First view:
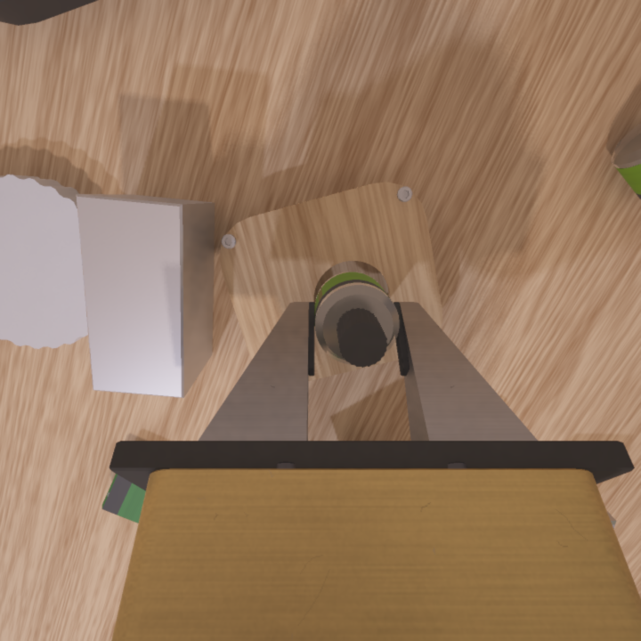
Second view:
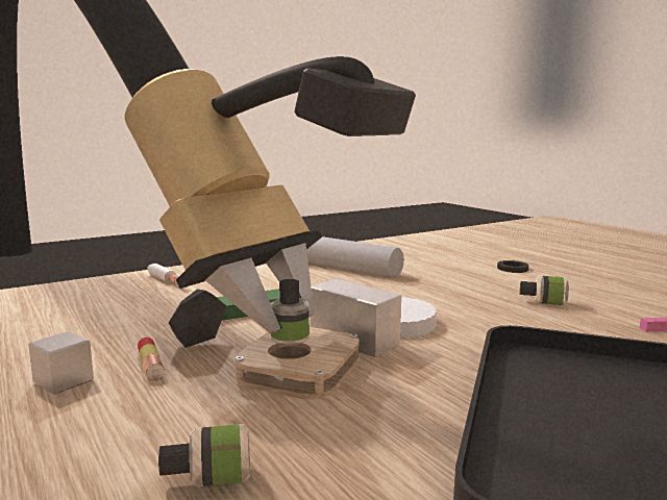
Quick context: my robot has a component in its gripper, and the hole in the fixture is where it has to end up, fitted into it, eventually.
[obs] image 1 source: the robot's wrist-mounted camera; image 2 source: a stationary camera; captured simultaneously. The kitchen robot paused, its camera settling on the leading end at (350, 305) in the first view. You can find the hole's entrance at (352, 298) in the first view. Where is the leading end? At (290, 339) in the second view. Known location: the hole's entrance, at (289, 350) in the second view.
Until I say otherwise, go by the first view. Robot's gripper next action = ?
Move the component 1.2 mm right. Then guide it straight in.
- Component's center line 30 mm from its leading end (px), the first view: (360, 337)
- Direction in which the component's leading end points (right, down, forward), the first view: [0.00, -0.30, 0.95]
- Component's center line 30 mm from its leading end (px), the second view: (289, 290)
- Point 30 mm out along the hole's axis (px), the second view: (289, 301)
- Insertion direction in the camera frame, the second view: [0.00, 0.97, 0.22]
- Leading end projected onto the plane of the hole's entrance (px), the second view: (290, 349)
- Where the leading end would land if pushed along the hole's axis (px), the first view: (348, 300)
